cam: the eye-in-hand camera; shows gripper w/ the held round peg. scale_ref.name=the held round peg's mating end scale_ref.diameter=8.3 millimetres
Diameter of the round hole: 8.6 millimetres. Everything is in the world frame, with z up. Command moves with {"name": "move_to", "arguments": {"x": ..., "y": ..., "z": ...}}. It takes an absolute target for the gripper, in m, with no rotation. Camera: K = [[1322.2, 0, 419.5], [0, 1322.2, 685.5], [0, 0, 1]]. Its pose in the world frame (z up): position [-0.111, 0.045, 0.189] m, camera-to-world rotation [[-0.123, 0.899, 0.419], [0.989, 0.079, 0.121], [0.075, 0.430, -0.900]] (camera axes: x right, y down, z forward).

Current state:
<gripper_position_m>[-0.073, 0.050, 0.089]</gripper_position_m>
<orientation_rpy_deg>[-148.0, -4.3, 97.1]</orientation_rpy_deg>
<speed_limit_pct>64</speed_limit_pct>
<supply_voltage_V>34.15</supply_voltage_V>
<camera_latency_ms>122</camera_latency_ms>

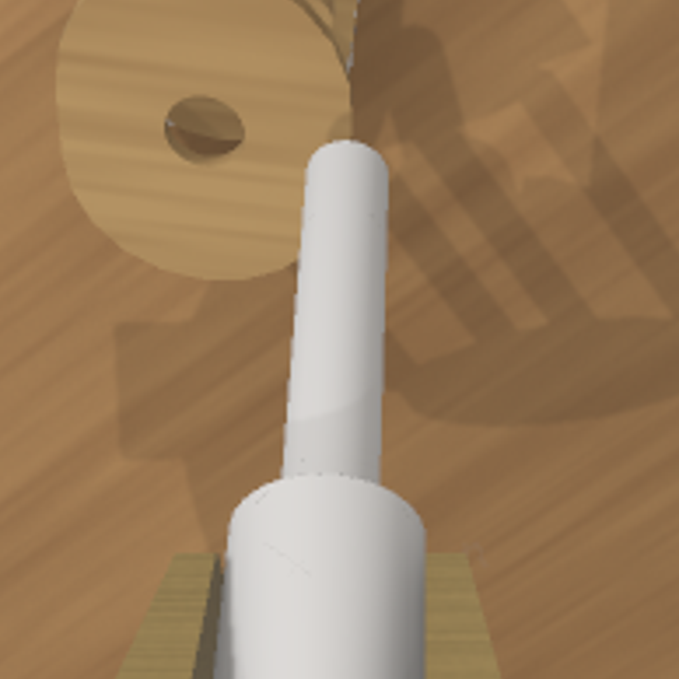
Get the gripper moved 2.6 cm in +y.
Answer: {"name": "move_to", "arguments": {"x": -0.073, "y": 0.076, "z": 0.089}}
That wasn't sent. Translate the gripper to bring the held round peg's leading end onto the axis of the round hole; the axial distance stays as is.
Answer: {"name": "move_to", "arguments": {"x": -0.069, "y": 0.035, "z": 0.086}}
